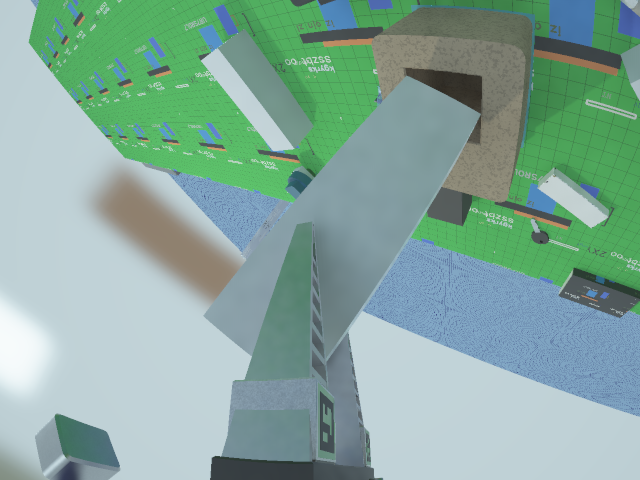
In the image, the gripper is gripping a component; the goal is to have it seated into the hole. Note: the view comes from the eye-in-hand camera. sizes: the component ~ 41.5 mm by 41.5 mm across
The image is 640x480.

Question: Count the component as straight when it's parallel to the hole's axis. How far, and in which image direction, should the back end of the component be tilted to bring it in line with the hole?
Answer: 2° to the right
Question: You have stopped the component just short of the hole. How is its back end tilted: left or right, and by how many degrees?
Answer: Left, 2°
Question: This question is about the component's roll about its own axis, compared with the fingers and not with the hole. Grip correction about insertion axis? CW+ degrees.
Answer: -21°
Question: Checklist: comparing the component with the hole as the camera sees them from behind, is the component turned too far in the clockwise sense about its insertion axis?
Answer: Yes
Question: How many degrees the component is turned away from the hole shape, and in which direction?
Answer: 21° clockwise
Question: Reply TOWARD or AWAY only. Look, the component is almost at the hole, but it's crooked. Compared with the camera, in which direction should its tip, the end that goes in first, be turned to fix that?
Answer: AWAY
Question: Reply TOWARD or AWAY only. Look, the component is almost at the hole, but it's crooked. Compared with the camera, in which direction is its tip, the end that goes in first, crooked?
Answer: TOWARD
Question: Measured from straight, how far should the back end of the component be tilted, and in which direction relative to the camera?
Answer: 7°, toward the camera
